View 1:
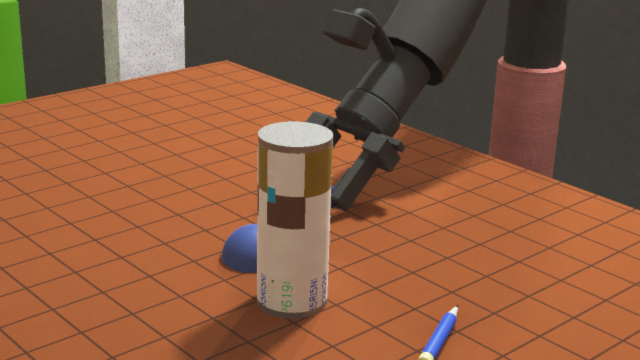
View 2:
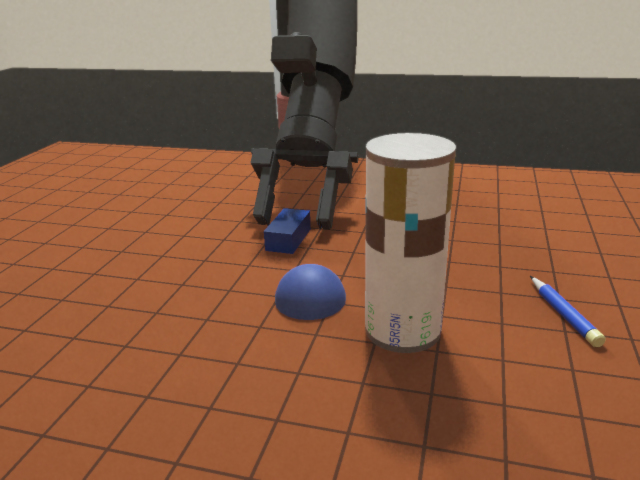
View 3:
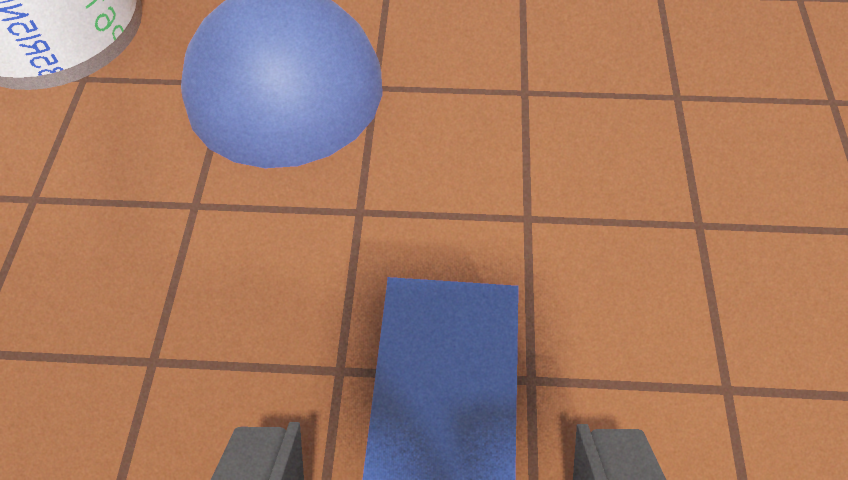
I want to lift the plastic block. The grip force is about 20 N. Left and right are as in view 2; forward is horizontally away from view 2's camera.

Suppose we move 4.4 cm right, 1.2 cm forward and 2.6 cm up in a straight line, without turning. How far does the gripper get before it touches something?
About 1.6 cm
